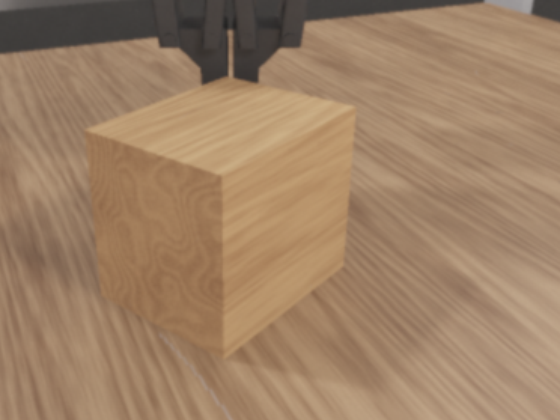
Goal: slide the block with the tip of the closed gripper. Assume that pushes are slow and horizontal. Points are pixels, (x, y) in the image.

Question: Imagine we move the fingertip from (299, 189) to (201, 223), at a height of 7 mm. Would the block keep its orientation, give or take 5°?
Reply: No
